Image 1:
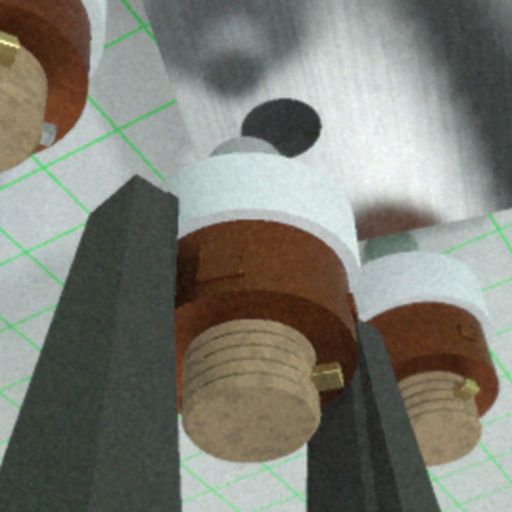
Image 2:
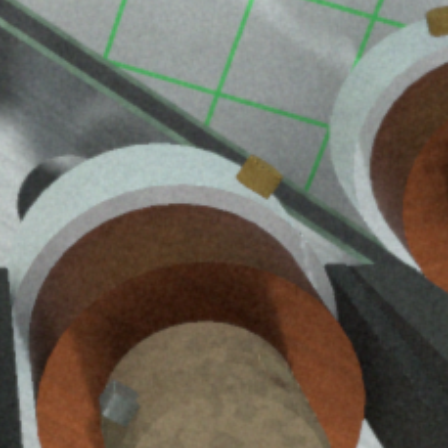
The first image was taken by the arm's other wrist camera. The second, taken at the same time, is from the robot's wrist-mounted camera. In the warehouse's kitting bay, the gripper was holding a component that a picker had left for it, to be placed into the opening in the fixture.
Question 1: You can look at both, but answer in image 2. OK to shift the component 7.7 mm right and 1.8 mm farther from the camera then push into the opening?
No. That move goes the wrong way. Tilt the component's back end 4° left, pivoting on its tip. Move the component 7.7 mm left and 1.8 mm farther from the camera. Then guide it straight in.
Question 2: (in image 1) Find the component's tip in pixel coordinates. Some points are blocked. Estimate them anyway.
(244, 164)
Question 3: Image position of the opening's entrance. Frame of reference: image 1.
(281, 129)
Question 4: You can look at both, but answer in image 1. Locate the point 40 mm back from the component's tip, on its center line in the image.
(249, 363)
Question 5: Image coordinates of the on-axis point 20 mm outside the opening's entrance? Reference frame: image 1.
(294, 212)
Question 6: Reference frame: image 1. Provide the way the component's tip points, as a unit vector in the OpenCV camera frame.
[-0.04, -0.61, 0.79]
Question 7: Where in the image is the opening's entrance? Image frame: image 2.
(69, 204)
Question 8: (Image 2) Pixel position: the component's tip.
(130, 223)
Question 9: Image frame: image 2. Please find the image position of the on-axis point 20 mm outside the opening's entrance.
(73, 275)
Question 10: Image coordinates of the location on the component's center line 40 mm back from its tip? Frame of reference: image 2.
(200, 413)
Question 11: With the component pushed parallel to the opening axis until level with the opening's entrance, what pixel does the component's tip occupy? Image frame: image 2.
(123, 186)
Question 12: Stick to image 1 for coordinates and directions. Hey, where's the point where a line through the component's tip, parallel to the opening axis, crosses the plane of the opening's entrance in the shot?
(239, 118)
